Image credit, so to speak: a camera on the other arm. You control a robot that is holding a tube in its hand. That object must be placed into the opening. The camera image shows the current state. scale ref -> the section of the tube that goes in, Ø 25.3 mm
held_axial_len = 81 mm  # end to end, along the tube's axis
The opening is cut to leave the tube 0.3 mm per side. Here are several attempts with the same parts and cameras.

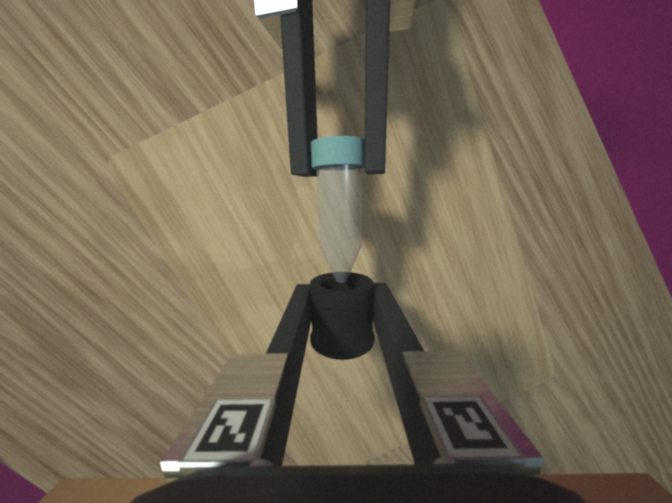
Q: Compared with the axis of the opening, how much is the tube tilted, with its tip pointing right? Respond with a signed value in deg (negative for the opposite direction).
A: 0
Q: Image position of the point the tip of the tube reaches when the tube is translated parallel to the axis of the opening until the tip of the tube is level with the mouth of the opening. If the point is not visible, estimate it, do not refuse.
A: [341, 281]
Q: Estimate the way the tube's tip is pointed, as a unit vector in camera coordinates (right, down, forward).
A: [0.03, 0.97, 0.23]

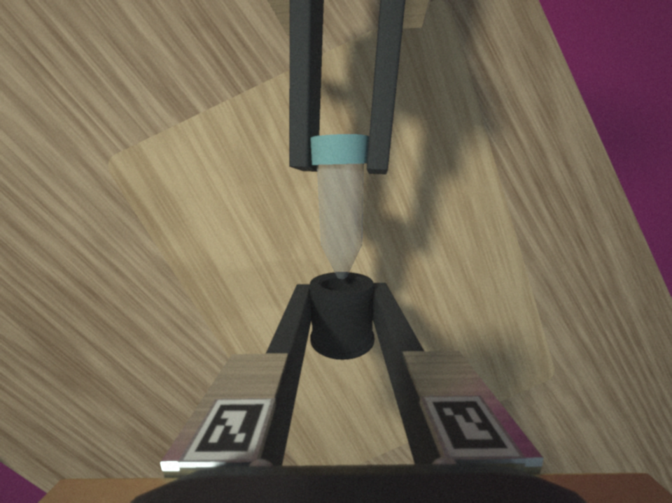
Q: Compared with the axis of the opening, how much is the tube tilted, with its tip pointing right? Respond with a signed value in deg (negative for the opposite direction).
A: 0
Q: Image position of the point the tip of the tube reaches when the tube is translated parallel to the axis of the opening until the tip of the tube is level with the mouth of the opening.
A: [342, 279]
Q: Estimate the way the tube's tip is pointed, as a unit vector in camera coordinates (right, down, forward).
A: [0.02, 0.93, 0.36]

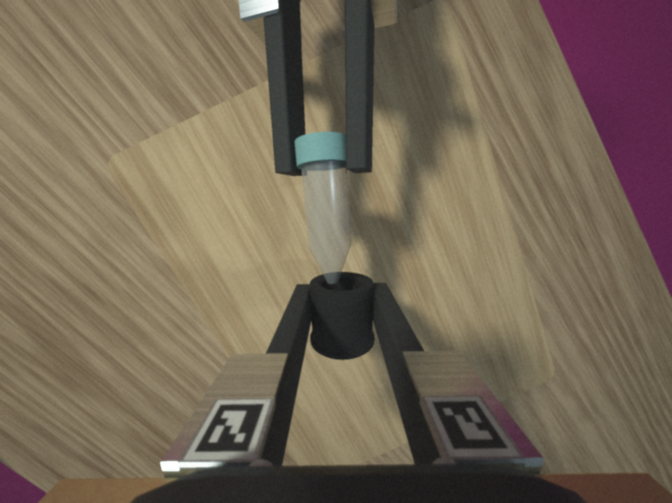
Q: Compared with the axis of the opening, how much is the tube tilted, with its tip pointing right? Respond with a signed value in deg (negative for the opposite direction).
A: 3
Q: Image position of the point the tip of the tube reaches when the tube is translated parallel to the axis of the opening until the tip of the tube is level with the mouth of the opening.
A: [332, 284]
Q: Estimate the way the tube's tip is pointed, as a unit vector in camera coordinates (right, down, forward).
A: [0.07, 0.98, 0.17]

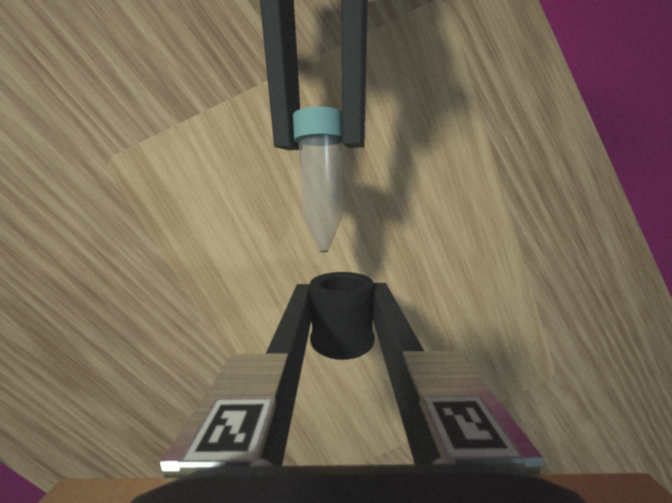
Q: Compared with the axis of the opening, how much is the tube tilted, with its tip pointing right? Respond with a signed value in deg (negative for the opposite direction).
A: 0
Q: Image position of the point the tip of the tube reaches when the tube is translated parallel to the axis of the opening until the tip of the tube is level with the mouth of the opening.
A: [324, 276]
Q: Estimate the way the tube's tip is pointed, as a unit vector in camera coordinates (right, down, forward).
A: [0.02, 0.97, 0.23]

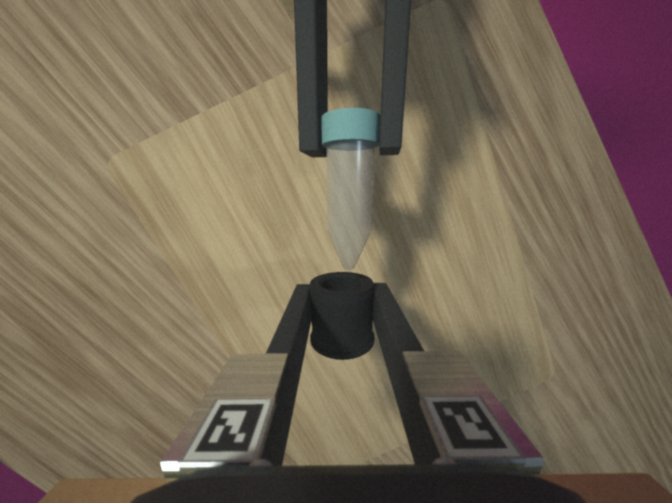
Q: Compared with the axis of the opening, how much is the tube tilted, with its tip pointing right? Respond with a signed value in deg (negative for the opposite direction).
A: -1
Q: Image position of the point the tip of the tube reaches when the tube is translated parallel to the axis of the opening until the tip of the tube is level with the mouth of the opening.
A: [348, 284]
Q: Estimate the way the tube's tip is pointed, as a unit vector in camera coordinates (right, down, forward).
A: [0.00, 0.97, 0.24]
